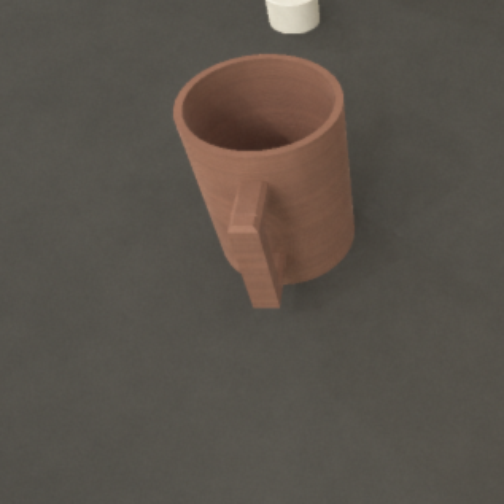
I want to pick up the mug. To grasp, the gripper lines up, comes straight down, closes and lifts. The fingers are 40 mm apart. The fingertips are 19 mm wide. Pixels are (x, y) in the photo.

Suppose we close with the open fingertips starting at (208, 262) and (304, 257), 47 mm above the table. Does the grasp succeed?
Yes.
